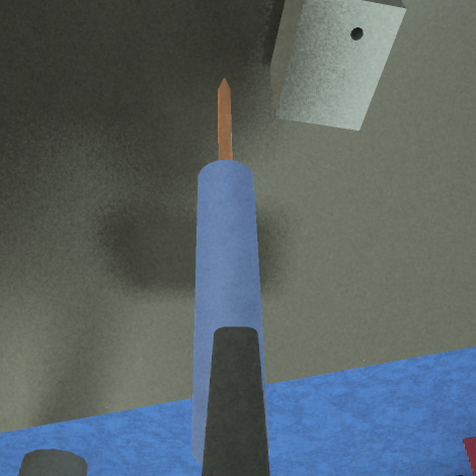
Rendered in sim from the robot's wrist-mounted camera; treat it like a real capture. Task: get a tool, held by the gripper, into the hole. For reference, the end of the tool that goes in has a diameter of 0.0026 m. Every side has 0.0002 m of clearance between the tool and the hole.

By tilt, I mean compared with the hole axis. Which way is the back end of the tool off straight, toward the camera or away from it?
Away from the camera, by 11°.
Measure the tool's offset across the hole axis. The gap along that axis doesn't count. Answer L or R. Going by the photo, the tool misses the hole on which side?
L
